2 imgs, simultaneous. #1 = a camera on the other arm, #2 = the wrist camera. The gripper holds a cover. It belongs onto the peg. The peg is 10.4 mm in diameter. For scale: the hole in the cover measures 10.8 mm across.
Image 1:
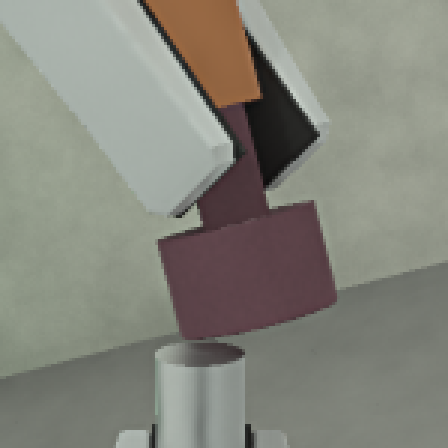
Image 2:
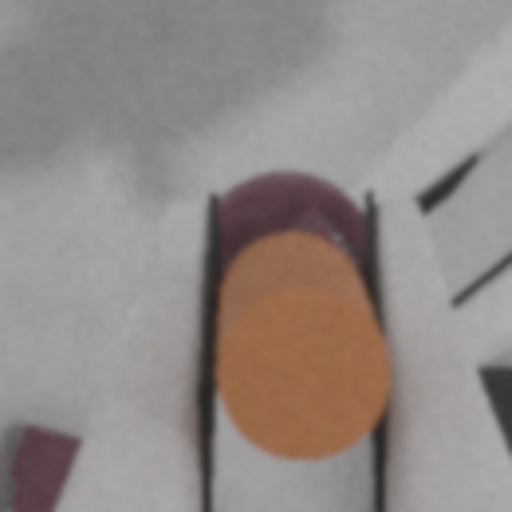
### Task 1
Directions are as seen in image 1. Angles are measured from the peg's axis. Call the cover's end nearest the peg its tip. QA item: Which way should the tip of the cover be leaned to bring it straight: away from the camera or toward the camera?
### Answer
The tip should be leaned 9° away from the camera.

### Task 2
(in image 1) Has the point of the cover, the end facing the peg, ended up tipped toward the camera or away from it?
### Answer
Toward the camera

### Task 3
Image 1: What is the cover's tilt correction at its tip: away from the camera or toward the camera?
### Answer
The tip needs 9° away from the camera.

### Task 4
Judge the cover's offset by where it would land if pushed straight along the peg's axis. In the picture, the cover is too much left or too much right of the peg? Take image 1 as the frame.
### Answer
Too much right

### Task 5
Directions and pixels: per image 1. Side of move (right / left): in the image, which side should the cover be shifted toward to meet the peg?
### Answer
Left

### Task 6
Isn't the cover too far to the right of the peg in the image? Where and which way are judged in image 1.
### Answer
Yes

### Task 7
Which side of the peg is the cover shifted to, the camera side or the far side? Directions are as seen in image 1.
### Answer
The far side, 5.2 mm.

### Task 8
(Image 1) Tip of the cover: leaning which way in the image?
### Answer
Right

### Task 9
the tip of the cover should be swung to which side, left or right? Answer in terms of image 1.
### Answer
left
